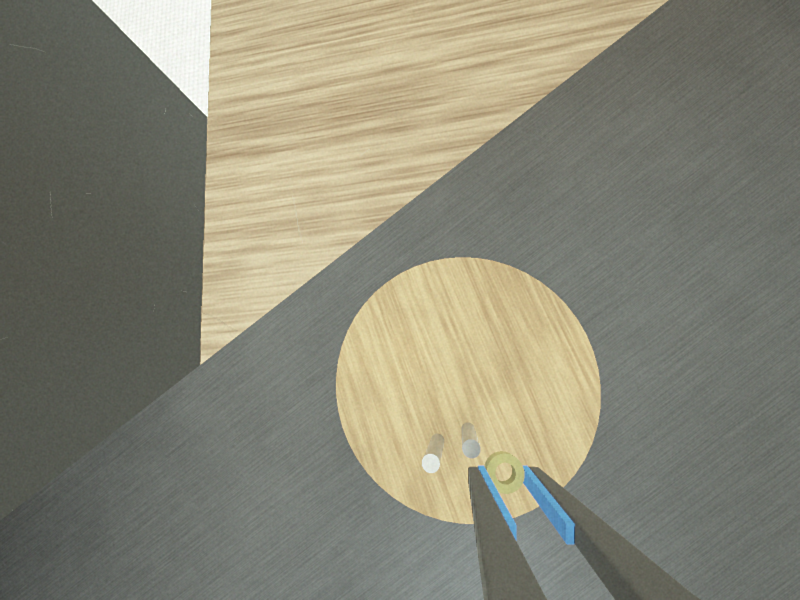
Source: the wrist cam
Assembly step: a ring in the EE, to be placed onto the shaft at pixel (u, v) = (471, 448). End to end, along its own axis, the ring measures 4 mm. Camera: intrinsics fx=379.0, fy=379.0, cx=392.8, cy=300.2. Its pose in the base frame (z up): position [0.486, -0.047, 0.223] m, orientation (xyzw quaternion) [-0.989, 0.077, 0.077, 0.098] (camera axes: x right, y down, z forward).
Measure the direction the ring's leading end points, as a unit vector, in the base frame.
[-0.16, 0.03, -0.99]
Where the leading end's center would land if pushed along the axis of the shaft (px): [501, 468]

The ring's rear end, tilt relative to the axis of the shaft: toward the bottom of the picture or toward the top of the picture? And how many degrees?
0°
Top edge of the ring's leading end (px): [501, 450]

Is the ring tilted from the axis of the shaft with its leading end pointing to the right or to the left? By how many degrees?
Left, 10°
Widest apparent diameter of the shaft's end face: 20 px
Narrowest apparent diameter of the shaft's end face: 18 px
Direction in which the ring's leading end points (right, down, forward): [0.00, 0.18, 0.98]

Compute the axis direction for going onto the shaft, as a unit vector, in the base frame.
[0.00, 0.00, -1.00]

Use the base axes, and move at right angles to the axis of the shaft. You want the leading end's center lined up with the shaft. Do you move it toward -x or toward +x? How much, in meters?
-x, 0.010 m

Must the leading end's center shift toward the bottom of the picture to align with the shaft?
No

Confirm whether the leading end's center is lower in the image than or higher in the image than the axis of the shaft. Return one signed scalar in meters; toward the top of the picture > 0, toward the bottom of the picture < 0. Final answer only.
-0.007
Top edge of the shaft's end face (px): [471, 439]
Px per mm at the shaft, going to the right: 2.7

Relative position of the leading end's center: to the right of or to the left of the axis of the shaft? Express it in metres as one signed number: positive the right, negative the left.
0.011
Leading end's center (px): [502, 470]
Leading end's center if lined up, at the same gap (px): [471, 449]
